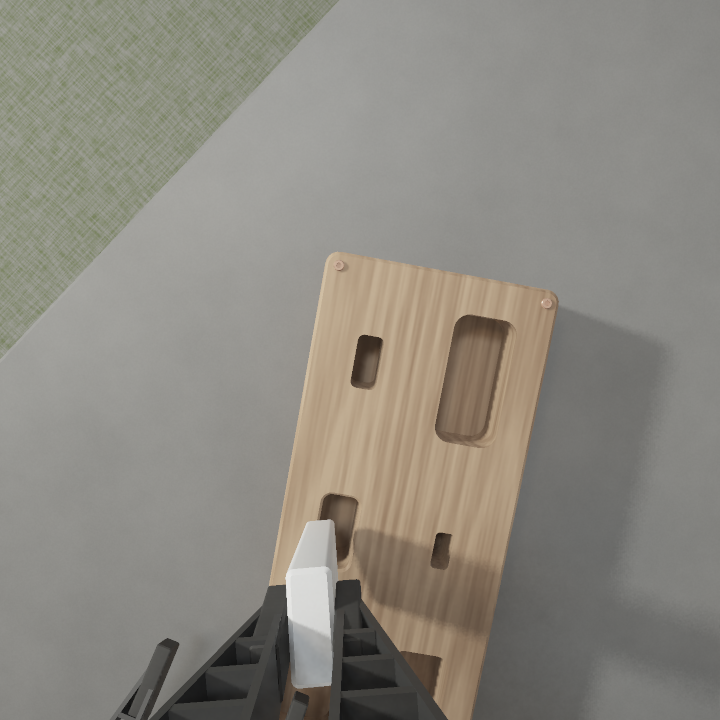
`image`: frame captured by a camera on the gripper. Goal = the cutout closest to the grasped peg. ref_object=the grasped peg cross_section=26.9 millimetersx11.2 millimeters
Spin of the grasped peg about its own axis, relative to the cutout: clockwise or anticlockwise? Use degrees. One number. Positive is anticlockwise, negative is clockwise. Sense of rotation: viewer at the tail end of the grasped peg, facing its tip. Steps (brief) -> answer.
Across its tip, its midline runs from [310, 556] to [333, 554]
Matched to the cutout, that would run from [311, 553] to [333, 557]
So it's rolled about 14° anticlockwise
So: +14
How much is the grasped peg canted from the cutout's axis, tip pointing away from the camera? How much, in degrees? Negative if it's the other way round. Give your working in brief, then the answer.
If it were straight, the grasped peg would be seen about 24° from end-on
It's seen about 11° from end-on
Its tail end leans 24 - 11 = 13° nearer to the camera, so its tip points further from the camera
So: +13
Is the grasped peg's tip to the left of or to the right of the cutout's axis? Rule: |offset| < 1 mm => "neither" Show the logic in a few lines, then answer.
Tip at [322, 555], cutout at [335, 532]
Gap along the axis ≈ 11.5 mm
Pushed straight in, it lands at [323, 543]
Its miss has a component of 11.0 px to the left
Scale that way ≈ 2.45 px/mm
Offset = 11.0 / 2.45 = 4.5 mm
So: Left
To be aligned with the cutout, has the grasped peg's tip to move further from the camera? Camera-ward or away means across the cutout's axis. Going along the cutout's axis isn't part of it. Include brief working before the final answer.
Tip at [322, 555], cutout at [335, 532]
Gap along the axis ≈ 11.5 mm
Pushed straight in, it lands at [323, 543]
Its miss has a component of 11.9 px further from the camera
Scale that way ≈ 2.38 px/mm
Offset = 11.9 / 2.38 = 5.0 mm
So: No
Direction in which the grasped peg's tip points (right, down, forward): [-0.03, 0.15, 0.99]
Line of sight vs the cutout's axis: 22°
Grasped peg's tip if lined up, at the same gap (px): [335, 544]
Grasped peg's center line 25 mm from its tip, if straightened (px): [318, 587]
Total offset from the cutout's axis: 6.7 mm
